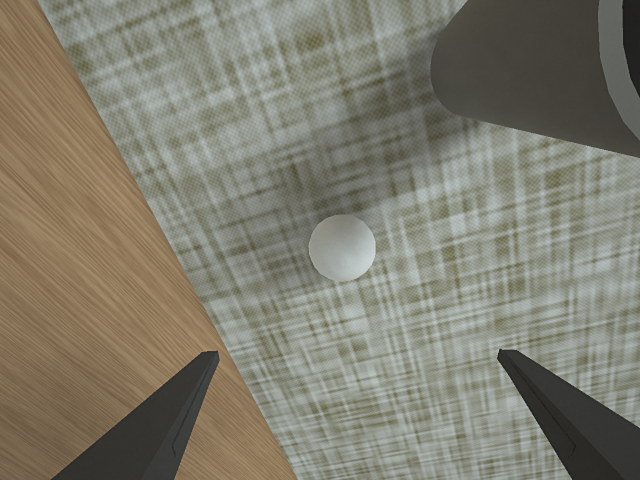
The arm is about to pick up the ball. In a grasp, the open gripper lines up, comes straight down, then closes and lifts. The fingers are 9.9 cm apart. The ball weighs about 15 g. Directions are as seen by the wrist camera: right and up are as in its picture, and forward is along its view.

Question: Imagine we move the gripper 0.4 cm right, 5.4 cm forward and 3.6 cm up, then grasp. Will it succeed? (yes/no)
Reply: yes

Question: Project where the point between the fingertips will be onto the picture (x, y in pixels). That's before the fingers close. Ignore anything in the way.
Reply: (352, 249)

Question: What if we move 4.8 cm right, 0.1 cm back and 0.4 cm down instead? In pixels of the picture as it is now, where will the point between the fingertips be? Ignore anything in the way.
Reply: (493, 366)

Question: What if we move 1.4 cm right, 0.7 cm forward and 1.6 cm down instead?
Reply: (390, 389)

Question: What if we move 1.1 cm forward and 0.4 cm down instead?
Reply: (353, 353)

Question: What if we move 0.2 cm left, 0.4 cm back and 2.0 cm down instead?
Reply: (351, 417)

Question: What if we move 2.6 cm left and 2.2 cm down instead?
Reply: (283, 417)

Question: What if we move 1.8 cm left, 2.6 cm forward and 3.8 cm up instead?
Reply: (309, 245)
